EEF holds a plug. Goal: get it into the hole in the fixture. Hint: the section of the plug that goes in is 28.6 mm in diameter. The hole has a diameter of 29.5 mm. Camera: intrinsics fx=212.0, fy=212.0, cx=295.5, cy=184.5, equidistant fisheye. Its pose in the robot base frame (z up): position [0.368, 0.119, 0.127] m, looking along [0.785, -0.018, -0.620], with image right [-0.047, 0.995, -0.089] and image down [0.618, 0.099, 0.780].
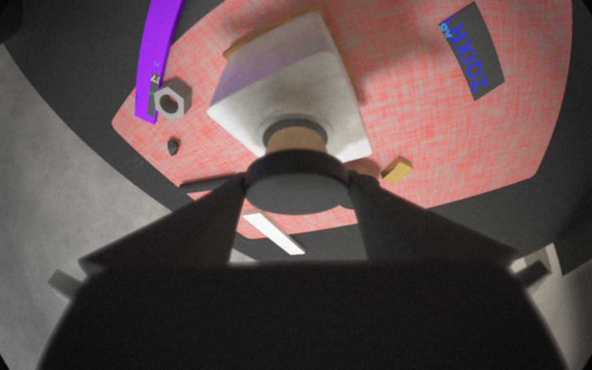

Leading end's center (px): (296, 145)
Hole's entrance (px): (295, 140)
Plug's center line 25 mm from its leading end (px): (297, 198)
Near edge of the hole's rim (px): (294, 117)
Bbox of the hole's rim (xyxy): [262, 118, 327, 159]
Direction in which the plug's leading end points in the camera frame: [-0.02, -0.89, 0.45]
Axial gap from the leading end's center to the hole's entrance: 3.6 mm
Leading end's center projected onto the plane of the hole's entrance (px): (295, 138)
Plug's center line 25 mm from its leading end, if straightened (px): (297, 198)

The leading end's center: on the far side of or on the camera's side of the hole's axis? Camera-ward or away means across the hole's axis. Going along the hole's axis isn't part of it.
Camera's side

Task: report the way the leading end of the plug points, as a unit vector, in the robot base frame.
[-0.20, -0.11, -0.97]

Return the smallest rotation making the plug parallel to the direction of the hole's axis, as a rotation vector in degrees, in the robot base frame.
[0, 0, 0]
